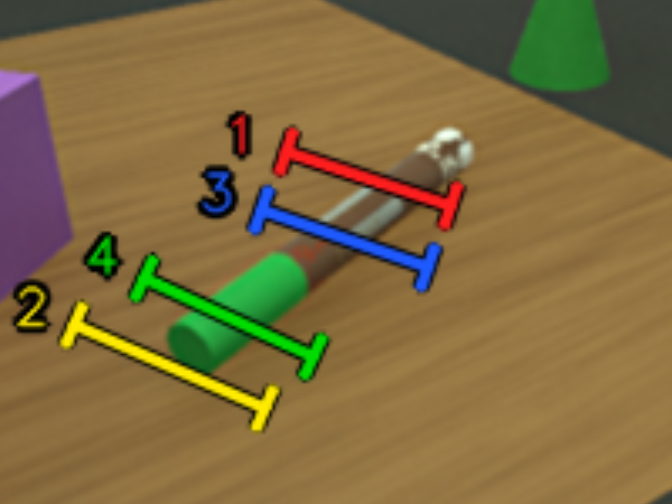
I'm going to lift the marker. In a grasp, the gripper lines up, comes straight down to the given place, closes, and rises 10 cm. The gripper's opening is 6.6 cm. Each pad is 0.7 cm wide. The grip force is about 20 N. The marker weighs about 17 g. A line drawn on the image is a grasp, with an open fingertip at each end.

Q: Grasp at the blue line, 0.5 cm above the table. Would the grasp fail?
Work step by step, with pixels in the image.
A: Open fingertips: [261, 209] and [427, 267]
Way in: clear.
The fingers overlap it by 1.1 cm from their tips.
Width at the pads: 1.6 cm
Once gripped, the pads press on it head-on.
Weight: about 17 g
Center of mass: [343, 233], 0.2 cm horizontally from the middle of where it's gripped
The pads can hold that.
Answer: No
